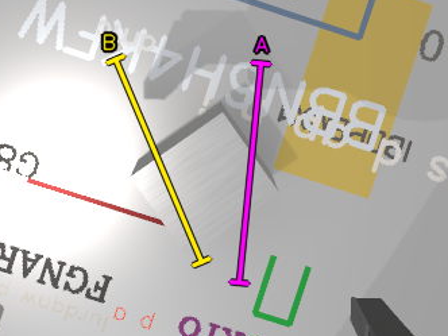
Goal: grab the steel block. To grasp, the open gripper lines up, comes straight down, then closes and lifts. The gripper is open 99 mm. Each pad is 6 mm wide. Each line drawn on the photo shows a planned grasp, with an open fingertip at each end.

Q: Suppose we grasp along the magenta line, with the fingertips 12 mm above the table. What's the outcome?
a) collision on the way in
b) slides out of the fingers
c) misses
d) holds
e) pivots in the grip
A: b
